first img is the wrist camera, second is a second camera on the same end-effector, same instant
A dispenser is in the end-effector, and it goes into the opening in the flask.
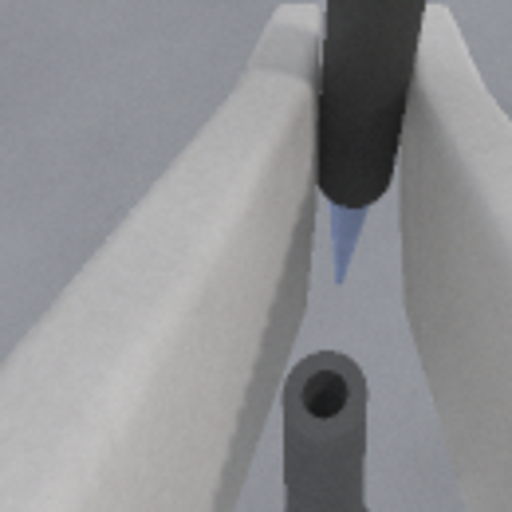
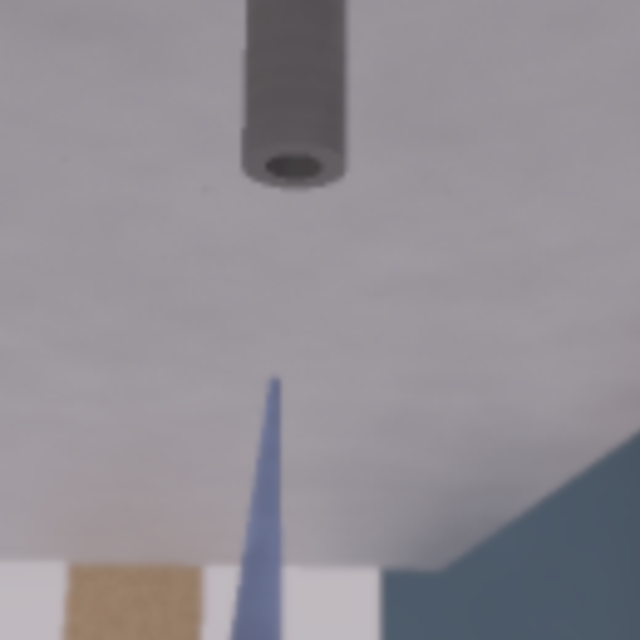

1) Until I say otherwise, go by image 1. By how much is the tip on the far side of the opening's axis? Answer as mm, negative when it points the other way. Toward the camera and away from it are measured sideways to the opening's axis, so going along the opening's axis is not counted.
0.8
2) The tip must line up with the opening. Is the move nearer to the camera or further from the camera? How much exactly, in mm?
nearer, 0.8 mm
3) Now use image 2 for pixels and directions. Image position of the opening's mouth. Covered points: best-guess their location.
(294, 167)
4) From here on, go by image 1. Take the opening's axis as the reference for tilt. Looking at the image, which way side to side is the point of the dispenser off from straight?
Left
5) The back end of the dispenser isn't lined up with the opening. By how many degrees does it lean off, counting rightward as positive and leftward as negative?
+2°
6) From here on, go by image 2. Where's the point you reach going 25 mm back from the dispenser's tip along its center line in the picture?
(258, 609)
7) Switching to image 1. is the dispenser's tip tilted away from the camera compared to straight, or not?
yes
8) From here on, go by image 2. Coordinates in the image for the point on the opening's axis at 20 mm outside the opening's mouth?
(292, 339)
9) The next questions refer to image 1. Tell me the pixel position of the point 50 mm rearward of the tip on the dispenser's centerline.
(363, 100)
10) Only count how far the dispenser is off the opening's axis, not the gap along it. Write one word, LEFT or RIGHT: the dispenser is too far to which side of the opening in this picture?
RIGHT
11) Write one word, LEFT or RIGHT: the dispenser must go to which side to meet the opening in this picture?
LEFT
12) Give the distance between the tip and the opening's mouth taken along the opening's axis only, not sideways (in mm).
24.2 mm
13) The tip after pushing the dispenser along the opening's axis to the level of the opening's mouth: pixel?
(337, 387)
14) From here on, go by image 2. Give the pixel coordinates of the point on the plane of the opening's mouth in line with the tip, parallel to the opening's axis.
(278, 169)
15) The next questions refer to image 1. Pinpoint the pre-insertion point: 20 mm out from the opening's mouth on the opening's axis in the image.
(325, 306)
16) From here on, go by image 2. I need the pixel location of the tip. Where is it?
(274, 379)
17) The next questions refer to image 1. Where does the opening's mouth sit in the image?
(325, 393)
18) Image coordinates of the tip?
(339, 280)
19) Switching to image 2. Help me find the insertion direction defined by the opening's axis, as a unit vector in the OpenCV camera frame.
[0.00, -0.93, 0.36]
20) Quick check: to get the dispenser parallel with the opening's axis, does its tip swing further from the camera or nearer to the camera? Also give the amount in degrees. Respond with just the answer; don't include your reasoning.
nearer, 15 deg
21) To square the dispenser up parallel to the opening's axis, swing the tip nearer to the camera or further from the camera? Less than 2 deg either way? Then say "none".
nearer
